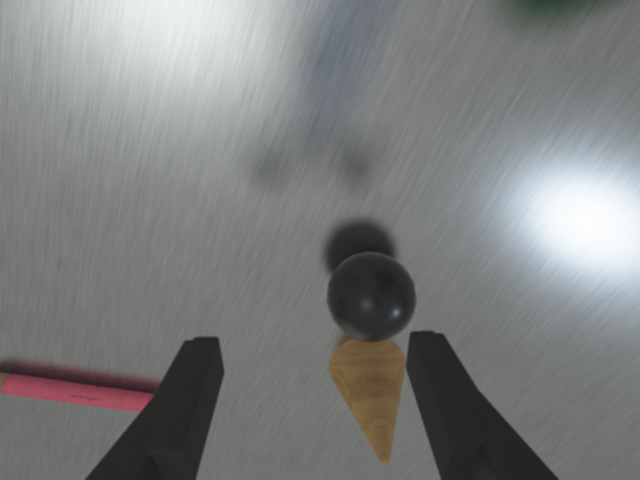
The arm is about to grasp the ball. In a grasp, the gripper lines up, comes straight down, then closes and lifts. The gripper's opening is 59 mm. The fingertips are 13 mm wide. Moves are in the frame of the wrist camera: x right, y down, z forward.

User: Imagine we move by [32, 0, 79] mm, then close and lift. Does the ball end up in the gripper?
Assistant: Yes.

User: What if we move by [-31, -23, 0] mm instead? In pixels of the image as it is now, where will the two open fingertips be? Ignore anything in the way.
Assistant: [124, 281] and [310, 277]

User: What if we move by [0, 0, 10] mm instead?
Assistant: [230, 345] and [400, 341]
